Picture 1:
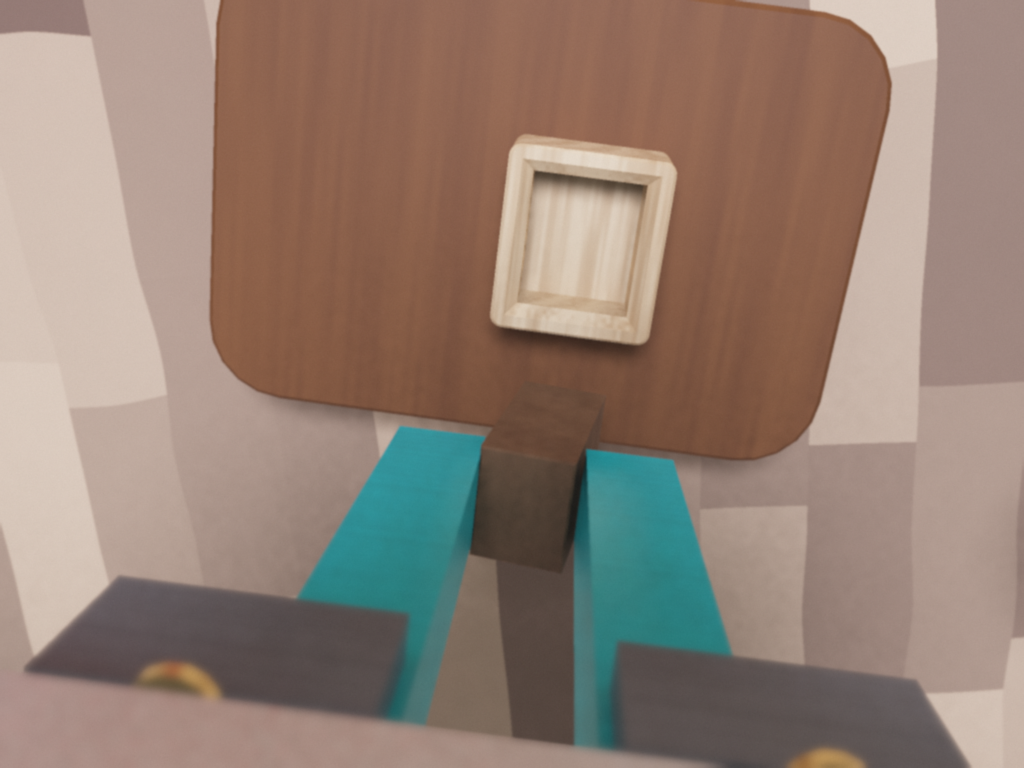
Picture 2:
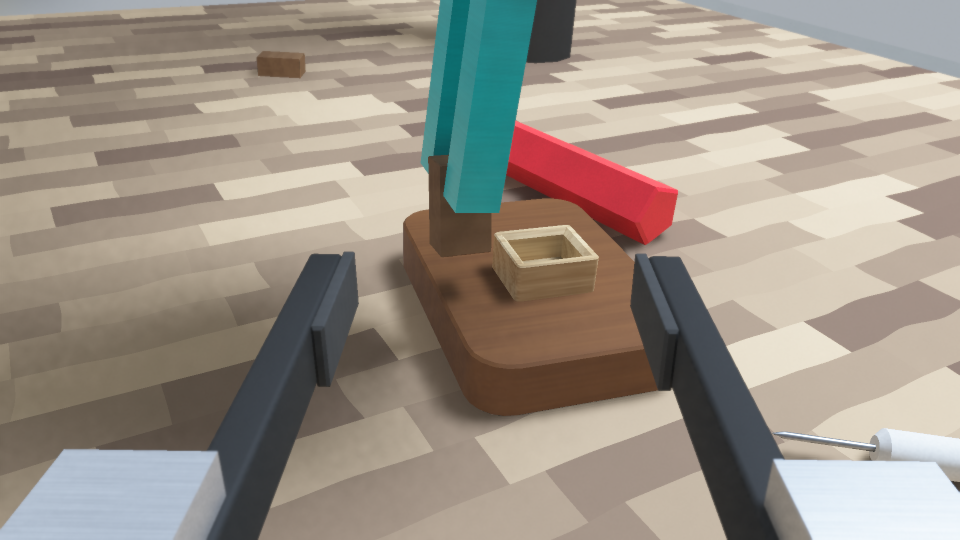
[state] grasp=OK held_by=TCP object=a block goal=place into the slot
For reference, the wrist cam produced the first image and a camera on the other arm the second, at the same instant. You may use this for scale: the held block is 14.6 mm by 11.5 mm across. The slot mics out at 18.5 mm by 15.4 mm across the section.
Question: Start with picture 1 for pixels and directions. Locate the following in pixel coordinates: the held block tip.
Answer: (559, 435)
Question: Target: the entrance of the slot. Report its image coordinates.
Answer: (580, 247)
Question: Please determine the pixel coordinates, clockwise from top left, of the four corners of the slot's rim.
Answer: (533, 171), (648, 187), (626, 320), (516, 305)
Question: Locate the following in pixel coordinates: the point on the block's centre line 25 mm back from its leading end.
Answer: (522, 508)
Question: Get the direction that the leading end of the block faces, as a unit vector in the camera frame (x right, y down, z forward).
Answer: [0.22, -0.30, 0.93]
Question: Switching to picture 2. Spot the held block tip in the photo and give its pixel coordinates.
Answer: (460, 248)
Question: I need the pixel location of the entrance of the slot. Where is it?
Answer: (545, 244)
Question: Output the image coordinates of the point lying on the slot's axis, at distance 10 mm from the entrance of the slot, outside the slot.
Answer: (548, 213)
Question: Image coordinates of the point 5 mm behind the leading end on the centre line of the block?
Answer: (459, 231)
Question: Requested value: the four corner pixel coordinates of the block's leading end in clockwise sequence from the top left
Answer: (429, 244), (477, 239), (491, 252), (440, 257)
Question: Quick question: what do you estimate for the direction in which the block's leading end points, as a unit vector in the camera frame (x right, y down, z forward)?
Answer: [0.00, 0.93, 0.37]
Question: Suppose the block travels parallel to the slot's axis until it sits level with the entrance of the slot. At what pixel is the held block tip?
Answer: (459, 255)
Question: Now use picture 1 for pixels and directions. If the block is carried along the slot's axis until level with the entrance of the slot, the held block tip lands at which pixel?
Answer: (559, 429)
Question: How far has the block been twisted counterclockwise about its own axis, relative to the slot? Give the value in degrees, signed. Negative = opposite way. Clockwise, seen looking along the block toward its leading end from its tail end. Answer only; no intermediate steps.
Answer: +1
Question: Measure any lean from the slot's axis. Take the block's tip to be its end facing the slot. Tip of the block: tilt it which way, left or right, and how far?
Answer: 9° to the left
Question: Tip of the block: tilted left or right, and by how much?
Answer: Right by 9°
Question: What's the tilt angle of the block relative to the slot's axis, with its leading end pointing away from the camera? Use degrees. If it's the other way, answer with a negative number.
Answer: +1
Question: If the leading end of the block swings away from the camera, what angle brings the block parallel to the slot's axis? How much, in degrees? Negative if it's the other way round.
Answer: -1
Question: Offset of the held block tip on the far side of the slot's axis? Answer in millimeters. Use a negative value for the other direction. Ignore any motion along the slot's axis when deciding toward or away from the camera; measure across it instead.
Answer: +26.7
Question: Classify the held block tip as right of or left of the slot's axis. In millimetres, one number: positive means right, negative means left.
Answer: -1.6
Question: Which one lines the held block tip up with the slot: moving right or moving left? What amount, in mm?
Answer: right, 1.6 mm
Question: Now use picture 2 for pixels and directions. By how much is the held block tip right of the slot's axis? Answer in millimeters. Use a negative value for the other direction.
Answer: -24.6
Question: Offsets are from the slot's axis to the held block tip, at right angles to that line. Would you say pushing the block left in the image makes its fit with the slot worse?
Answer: Yes
